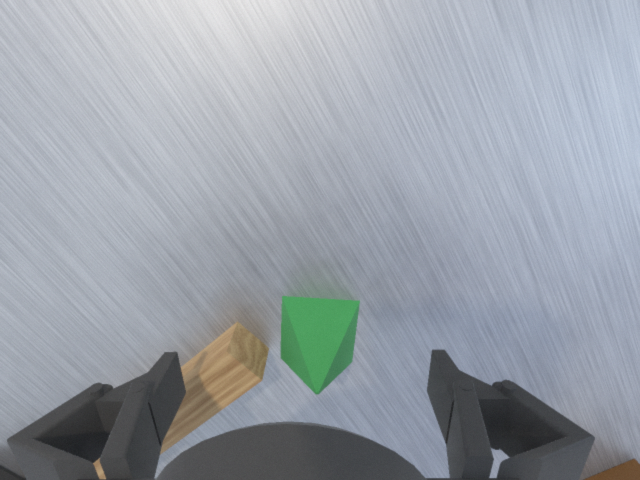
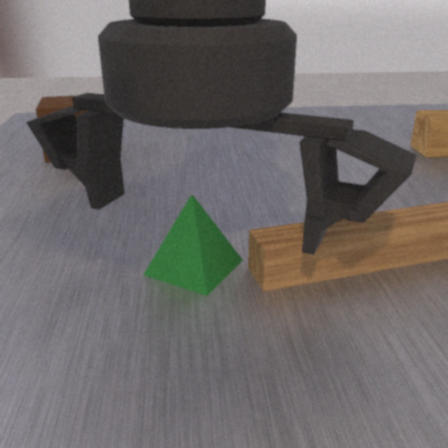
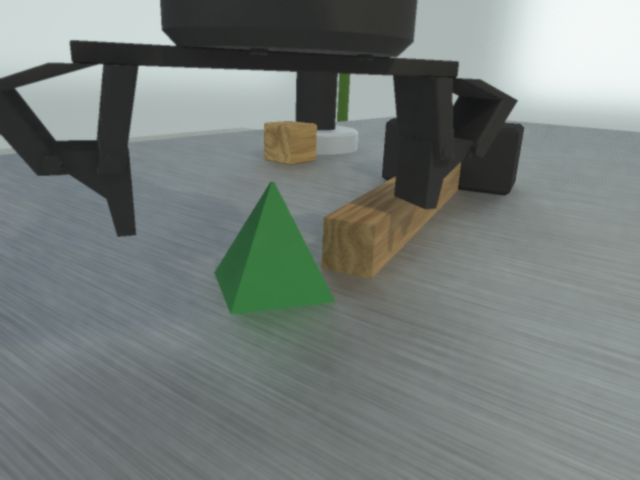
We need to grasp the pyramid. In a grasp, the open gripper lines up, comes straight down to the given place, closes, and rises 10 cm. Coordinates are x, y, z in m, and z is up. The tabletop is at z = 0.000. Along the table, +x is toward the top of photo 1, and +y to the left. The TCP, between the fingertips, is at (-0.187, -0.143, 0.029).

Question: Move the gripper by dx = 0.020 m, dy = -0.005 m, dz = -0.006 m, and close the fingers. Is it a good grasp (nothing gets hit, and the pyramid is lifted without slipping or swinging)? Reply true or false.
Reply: false

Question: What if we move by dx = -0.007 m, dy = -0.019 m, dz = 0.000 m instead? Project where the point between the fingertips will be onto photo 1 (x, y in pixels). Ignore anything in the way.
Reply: (349, 384)

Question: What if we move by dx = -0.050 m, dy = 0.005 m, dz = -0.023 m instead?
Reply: (299, 412)

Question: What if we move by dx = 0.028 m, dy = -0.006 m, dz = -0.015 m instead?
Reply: (319, 296)

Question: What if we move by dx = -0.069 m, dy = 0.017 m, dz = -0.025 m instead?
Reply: (279, 434)
